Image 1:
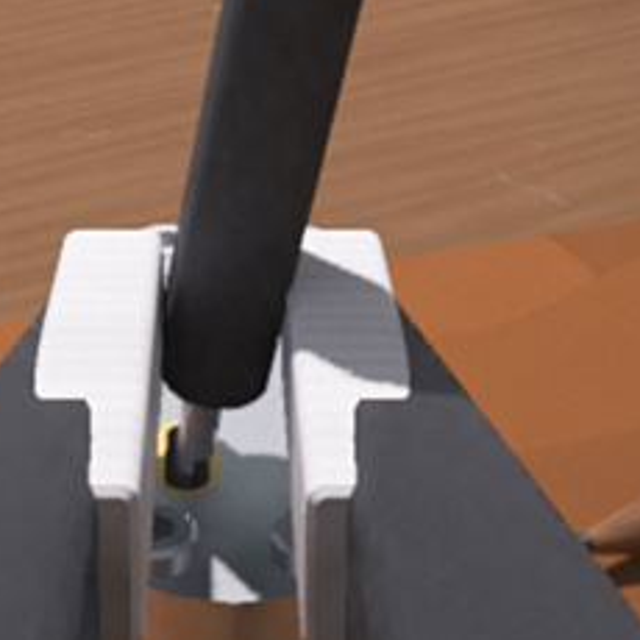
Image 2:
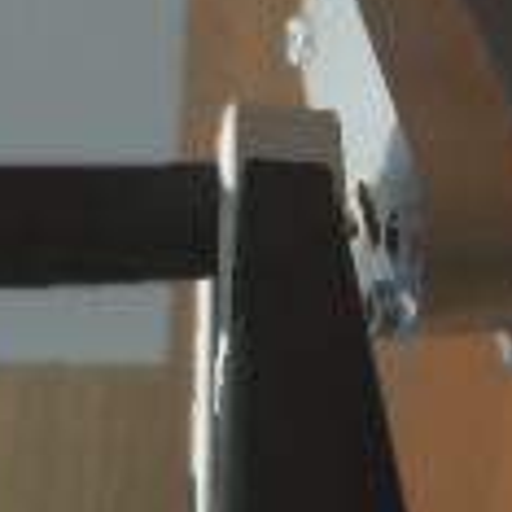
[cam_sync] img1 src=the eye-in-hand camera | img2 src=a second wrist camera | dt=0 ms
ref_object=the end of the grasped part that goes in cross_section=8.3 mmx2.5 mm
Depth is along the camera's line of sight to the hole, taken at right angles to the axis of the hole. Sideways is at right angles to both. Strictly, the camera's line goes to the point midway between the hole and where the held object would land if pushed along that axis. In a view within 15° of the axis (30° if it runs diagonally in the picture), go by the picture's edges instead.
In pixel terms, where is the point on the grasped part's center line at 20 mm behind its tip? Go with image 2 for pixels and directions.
[165, 221]
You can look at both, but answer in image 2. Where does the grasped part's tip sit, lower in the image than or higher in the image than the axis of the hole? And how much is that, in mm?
1 mm higher
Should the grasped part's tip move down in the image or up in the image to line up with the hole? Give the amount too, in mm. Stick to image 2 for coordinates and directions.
1 mm down
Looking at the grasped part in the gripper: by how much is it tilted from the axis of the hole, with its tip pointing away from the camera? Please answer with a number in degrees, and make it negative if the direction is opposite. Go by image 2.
16
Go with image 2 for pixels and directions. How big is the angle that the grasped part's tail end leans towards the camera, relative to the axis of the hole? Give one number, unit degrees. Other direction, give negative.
16
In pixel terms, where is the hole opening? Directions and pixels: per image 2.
[368, 212]
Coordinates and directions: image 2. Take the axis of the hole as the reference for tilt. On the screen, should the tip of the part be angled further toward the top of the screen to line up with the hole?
No
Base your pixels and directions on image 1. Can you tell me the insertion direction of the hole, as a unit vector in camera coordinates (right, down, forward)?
[0.00, 0.92, 0.39]
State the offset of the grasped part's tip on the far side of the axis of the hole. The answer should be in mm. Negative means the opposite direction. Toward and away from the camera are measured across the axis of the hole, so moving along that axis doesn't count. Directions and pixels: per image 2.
0
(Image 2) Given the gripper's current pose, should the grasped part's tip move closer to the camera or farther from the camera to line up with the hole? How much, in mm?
0 mm
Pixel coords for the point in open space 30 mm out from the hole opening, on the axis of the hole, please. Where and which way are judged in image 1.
[184, 62]
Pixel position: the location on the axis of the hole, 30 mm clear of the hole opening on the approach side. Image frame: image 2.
[77, 216]
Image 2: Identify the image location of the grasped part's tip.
[343, 209]
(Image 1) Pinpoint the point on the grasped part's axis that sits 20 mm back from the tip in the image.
[246, 199]
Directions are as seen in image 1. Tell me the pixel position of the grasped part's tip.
[197, 421]
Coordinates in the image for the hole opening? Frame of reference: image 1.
[187, 456]
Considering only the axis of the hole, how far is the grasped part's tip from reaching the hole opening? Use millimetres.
3 mm
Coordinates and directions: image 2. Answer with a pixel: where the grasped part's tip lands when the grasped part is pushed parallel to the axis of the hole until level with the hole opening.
[369, 208]
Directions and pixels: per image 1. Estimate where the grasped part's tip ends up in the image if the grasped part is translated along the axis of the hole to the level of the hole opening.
[197, 456]
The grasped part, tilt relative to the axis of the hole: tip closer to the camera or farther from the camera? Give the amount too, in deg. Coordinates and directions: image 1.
13° farther
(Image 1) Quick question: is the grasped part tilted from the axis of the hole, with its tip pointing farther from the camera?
yes
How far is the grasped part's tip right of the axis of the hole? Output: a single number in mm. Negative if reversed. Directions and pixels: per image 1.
1
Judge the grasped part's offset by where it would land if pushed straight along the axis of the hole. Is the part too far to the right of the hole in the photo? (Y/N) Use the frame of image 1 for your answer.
Y
